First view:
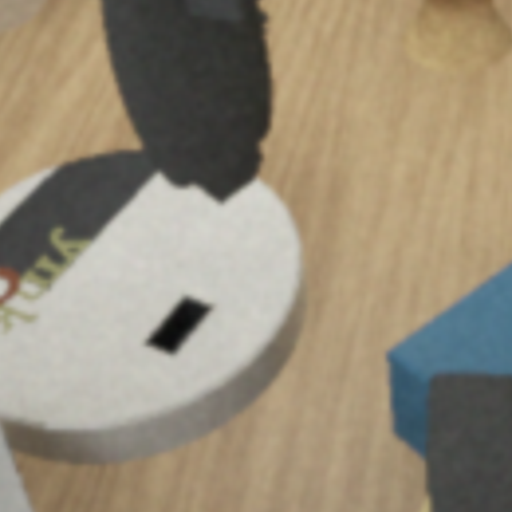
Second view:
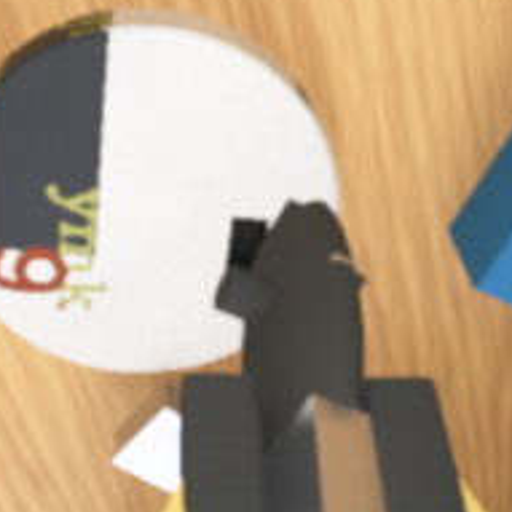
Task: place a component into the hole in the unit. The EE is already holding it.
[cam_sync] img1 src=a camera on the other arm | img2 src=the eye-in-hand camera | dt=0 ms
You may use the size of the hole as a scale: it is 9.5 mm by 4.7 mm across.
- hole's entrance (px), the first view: [179, 324]
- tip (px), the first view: [232, 188]
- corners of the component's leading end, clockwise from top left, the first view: [209, 195], [243, 171], [255, 180], [221, 205]
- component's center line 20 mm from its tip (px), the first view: [197, 73]
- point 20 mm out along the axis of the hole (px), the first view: [151, 216]
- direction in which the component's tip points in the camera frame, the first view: [0.10, 0.64, 0.76]
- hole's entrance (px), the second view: [245, 248]
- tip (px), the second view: [287, 219]
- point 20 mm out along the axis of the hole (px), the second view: [257, 330]
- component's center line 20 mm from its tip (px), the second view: [297, 324]
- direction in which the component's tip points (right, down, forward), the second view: [0.03, -0.63, 0.78]
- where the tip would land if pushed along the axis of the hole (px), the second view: [275, 165]
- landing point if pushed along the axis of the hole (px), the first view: [246, 266]
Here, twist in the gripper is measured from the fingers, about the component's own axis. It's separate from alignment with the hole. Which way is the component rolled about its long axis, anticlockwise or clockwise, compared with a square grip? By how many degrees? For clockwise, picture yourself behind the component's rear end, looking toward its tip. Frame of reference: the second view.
23.2° clockwise
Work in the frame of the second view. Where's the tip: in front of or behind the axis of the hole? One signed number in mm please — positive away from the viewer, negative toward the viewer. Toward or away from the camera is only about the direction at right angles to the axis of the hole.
-12.2
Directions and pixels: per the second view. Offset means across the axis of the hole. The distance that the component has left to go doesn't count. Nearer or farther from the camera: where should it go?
farther
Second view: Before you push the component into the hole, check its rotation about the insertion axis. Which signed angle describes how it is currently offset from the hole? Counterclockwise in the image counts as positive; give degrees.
-19.7°
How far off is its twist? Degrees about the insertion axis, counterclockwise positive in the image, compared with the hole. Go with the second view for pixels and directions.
-19.7
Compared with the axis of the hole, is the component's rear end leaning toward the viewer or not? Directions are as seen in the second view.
no
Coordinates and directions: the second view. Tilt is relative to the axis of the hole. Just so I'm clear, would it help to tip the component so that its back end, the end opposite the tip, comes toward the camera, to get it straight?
Yes
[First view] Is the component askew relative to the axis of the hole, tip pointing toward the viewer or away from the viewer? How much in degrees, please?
2.3° away
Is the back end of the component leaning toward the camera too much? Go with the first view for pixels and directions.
Yes
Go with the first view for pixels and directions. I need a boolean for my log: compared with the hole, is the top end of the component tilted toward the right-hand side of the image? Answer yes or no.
no
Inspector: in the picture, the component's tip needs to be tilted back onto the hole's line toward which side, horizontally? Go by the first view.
Left
